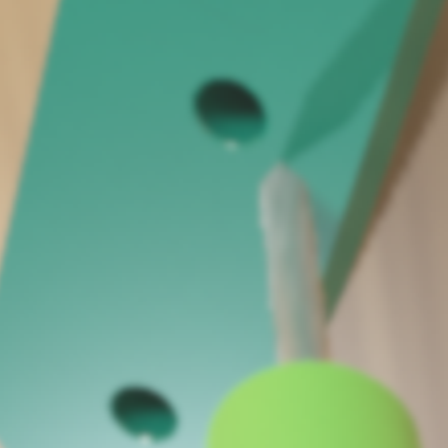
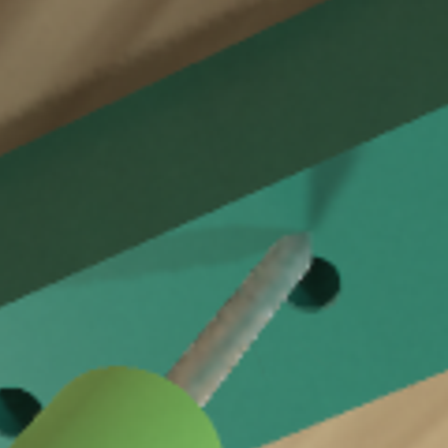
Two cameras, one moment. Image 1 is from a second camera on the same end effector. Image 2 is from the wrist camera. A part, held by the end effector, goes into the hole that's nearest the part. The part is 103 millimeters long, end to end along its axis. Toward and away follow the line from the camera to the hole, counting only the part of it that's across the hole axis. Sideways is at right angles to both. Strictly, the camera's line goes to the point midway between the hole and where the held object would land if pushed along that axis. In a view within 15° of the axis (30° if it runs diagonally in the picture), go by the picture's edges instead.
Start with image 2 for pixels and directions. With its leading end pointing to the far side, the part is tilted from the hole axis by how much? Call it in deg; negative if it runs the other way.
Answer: 9
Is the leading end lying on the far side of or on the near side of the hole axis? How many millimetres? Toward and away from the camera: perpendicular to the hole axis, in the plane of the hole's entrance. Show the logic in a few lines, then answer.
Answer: Image 2: leading end at (309, 233), hole at (310, 284)
Image 1: leading end at (281, 164), hole at (229, 113)
Let g be the gap along the axis, d the offset away from image 2's camera, and s the offset to the right in image 2
s ≈ -0.2 mm
In image 2 it looks -3.9 mm out along the axis: 0.52 g + 0.86 d = -3.9
In image 1 it looks 1.0 mm out along the axis: 0.52 g - 0.22 d + 0.83 s = 1.0
Solving: g = 0.3 mm, d = -4.7 mm
So: 4.7 mm to the near side
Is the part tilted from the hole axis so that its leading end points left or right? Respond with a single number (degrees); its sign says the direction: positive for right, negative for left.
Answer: 15
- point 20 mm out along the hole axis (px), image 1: (142, 249)
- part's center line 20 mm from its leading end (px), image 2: (233, 329)
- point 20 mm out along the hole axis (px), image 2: (307, 427)
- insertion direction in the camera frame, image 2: [0.00, -0.68, 0.74]
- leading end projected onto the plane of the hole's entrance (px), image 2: (309, 232)
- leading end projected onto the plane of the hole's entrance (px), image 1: (282, 163)
